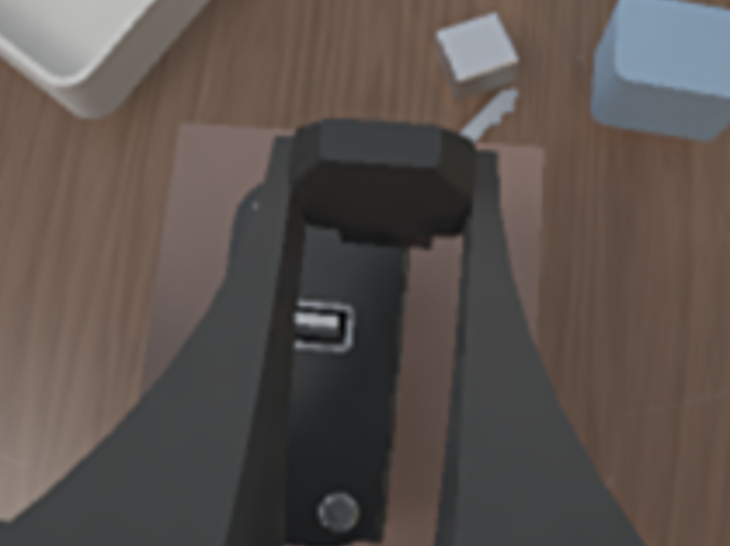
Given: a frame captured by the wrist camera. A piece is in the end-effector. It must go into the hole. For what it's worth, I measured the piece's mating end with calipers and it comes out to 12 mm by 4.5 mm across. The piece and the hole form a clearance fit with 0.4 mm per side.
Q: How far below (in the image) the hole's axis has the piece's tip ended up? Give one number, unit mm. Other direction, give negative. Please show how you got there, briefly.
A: Lower end at [387, 230], hole at [301, 324]
Gap along the axis ≈ 8.5 mm
Pushed straight in, it lands at [388, 245]
Its miss has a component of 78.2 px toward the top of the picture
Scale that way ≈ 7.05 px/mm
Offset = 78.2 / 7.05 = 11.1 mm
Final answer: -11.1

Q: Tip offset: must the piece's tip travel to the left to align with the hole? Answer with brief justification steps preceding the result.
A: Lower end at [387, 230], hole at [301, 324]
Gap along the axis ≈ 8.5 mm
Pushed straight in, it lands at [388, 245]
Its miss has a component of 87.3 px to the right
Scale that way ≈ 7.19 px/mm
Offset = 87.3 / 7.19 = 12.1 mm
Final answer: Yes

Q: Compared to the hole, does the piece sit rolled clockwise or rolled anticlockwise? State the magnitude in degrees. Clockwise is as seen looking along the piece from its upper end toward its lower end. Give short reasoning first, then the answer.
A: Across its lower end, its midline runs from [342, 227] to [433, 233]
Matched to the hole, that would run from [342, 227] to [433, 233]
So it's rolled about 0°
Final answer: 0 degrees

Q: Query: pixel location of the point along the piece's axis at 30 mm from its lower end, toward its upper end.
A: [381, 155]

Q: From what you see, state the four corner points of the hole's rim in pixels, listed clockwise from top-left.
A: [258, 301], [349, 310], [345, 347], [254, 338]

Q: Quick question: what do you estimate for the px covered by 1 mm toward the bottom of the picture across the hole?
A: 7.1

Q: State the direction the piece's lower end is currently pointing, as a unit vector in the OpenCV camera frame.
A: [0.07, 0.34, 0.94]

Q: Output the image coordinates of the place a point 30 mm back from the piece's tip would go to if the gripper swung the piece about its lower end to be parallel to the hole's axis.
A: [382, 154]

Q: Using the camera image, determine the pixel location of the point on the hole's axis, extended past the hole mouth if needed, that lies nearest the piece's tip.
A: [294, 315]
